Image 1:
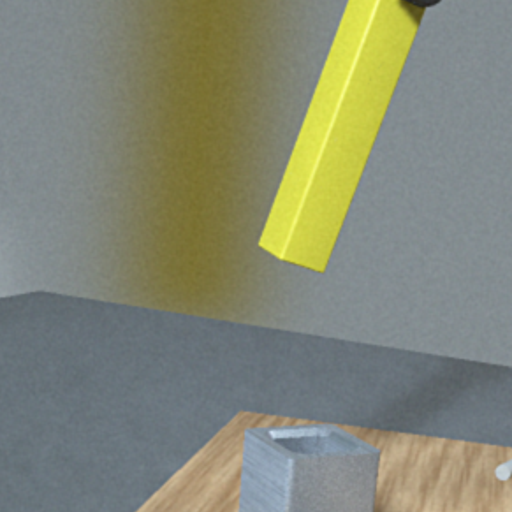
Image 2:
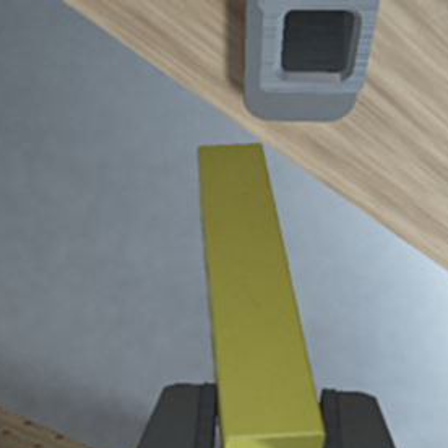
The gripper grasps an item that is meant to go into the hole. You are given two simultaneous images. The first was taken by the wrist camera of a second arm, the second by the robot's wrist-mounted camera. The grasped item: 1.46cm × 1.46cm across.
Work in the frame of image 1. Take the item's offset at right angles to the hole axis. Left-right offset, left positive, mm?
10.2 mm

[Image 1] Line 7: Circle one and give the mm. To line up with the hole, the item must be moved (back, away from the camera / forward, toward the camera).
Forward, toward the camera, 17.1 mm

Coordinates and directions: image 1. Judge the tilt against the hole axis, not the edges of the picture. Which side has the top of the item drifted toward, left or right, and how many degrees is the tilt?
Right, 16°

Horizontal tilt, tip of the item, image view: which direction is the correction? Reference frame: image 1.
Right

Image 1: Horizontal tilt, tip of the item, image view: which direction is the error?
Left
